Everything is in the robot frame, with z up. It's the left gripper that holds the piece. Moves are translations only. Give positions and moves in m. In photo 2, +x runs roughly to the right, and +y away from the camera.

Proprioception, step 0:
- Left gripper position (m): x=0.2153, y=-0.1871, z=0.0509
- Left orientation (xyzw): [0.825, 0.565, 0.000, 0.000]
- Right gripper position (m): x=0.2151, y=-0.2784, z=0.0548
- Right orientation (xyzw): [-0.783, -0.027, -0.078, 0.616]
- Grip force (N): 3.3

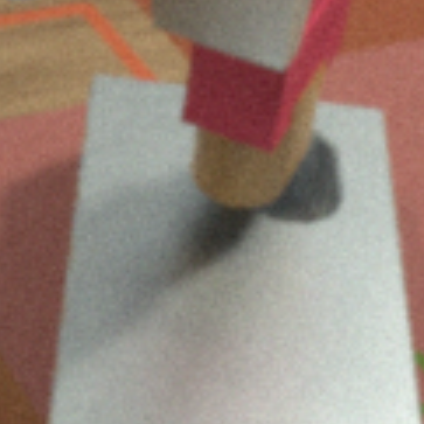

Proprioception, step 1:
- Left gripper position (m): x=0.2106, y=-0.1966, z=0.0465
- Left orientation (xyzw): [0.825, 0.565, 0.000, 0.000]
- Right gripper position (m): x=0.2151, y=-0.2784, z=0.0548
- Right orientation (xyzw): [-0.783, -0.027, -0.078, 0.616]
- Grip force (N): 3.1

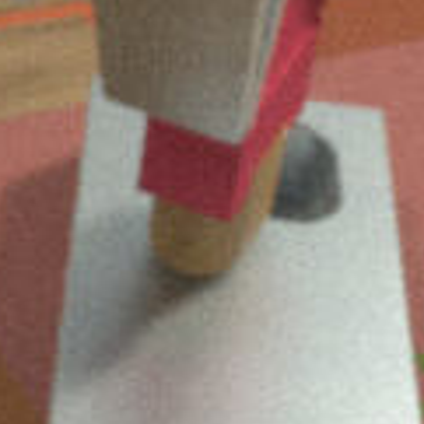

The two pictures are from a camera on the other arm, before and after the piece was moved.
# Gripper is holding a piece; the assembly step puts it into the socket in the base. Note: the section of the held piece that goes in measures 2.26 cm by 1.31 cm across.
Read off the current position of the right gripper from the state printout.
x=0.2151, y=-0.2784, z=0.0548

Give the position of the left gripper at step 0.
x=0.2153, y=-0.1871, z=0.0509

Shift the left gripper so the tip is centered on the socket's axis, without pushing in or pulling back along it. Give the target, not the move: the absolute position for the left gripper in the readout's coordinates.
x=0.2219, y=-0.1807, z=0.0465
